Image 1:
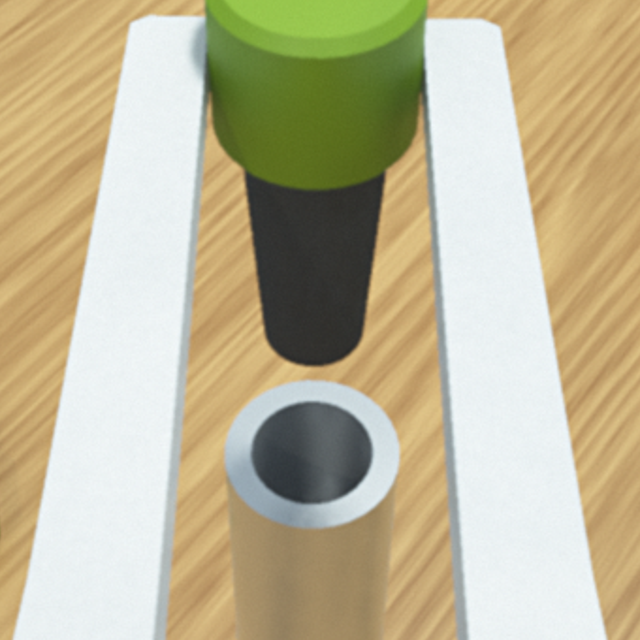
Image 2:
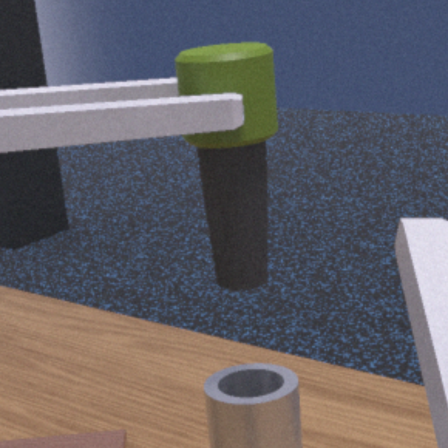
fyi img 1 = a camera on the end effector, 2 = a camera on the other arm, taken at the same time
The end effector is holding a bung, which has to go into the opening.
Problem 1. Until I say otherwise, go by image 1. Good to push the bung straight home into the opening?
Yes. It's lined up and straight, so guide it straight in.

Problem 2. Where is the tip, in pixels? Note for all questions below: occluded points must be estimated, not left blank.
[313, 326]

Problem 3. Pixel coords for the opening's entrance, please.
[312, 451]

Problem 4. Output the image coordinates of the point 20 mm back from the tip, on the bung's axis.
[314, 182]

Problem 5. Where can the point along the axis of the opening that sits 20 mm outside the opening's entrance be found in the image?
[313, 335]

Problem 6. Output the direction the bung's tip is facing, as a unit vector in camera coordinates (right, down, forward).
[-0.03, 0.69, 0.72]

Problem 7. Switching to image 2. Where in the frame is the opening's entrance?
[250, 382]

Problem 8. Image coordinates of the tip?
[242, 281]

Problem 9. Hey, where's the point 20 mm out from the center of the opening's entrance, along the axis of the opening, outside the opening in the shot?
[242, 287]

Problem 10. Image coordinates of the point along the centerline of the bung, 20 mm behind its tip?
[234, 177]

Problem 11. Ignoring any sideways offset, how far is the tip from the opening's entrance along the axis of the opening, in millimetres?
21 mm

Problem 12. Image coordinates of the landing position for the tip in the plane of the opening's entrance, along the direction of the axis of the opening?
[251, 382]

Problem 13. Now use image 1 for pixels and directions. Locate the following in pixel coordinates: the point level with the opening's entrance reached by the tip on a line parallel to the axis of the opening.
[312, 450]
